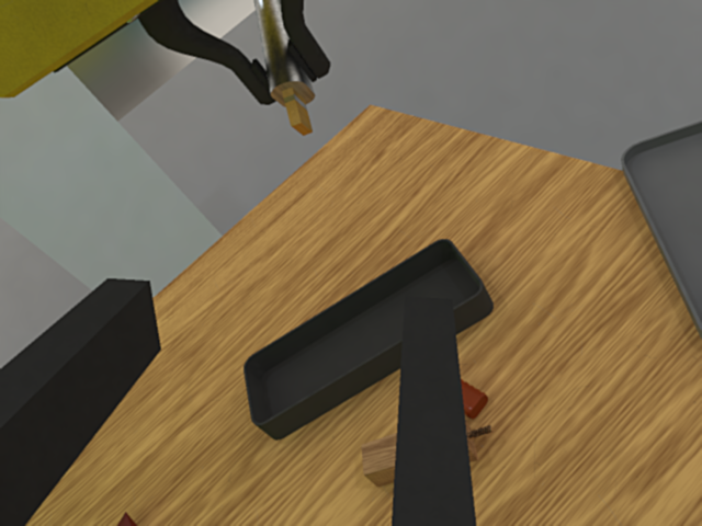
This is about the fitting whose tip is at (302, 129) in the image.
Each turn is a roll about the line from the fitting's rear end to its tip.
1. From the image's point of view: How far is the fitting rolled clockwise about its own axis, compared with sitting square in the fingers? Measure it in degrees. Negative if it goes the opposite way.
7
